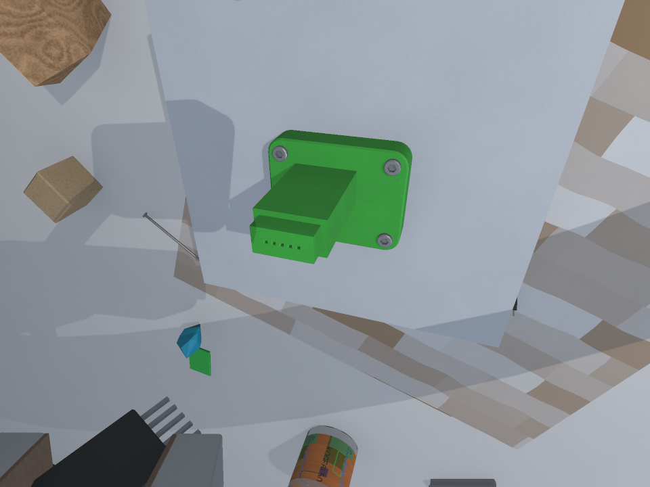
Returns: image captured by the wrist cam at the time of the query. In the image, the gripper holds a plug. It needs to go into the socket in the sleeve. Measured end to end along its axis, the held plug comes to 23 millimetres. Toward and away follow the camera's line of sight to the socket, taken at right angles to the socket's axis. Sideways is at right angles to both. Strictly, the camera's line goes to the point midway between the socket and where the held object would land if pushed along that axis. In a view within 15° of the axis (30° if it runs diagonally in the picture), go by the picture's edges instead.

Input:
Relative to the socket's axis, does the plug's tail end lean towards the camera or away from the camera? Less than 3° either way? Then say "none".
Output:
away
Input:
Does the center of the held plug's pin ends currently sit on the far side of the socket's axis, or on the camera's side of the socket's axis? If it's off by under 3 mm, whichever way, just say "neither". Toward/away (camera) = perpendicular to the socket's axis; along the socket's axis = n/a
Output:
neither
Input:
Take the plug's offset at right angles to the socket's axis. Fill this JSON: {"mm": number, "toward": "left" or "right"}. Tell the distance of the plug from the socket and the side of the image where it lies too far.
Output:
{"mm": 3, "toward": "right"}
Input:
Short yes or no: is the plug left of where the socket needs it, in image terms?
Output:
No
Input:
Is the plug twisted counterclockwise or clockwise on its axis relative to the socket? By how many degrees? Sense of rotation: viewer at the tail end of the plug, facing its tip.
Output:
clockwise, 1°
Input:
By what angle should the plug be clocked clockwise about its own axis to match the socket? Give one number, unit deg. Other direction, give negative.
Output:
-1
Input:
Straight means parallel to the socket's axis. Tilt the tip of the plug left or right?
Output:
Left
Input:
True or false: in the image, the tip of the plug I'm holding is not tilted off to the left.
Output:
True
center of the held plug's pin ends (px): (183, 414)
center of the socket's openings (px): (281, 245)
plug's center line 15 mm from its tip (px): (104, 478)
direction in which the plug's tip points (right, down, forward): [0.65, -0.43, 0.63]
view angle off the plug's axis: 79°
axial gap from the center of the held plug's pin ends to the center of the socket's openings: 53 mm
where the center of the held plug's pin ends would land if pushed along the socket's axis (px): (288, 256)
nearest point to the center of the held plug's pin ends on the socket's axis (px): (170, 400)
